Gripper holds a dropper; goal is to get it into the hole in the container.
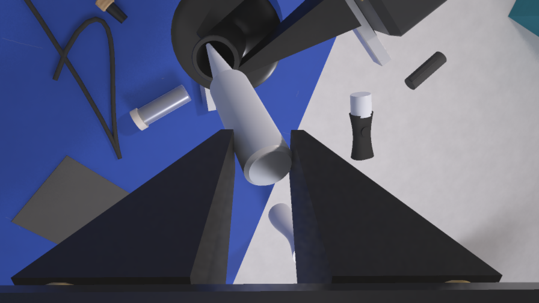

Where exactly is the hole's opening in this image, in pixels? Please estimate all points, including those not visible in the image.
(215, 60)

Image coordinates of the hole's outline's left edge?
(196, 59)

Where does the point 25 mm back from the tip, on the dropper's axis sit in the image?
(223, 75)

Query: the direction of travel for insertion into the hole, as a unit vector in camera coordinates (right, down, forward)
[0.02, -0.49, 0.87]

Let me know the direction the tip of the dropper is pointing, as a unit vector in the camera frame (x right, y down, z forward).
[-0.33, -0.62, 0.71]

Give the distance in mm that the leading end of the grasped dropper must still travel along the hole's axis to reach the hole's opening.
7.8 mm

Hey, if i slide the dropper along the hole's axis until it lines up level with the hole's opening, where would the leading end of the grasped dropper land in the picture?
(211, 41)

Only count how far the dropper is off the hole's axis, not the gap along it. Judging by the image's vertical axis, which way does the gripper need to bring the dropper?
Down

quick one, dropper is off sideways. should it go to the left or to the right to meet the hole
to the right

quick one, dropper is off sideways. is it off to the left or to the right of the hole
to the left

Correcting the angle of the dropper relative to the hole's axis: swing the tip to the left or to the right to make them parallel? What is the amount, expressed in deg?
21 deg right

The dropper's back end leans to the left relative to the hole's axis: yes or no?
No

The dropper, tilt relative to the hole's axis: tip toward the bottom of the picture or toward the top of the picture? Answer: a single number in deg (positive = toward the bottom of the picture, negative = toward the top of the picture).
-11

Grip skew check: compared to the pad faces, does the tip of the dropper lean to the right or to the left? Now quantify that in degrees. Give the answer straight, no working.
18 deg left

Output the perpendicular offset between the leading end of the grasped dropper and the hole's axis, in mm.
7.9
